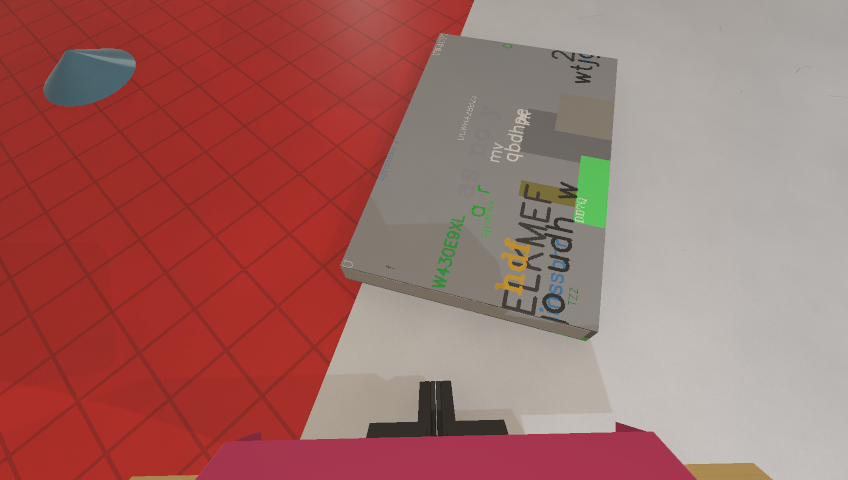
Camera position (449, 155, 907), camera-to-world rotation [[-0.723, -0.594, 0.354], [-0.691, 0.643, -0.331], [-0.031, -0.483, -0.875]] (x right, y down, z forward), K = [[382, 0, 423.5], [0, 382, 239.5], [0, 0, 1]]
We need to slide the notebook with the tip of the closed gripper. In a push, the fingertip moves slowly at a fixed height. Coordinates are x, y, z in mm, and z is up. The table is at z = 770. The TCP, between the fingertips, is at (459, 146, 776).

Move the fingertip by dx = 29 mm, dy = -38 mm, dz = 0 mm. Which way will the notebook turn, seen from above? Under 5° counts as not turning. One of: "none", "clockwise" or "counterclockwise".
none

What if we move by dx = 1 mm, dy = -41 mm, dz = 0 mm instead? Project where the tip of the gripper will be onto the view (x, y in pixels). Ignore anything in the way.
(513, 309)

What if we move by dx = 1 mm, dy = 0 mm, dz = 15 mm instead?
(433, 395)
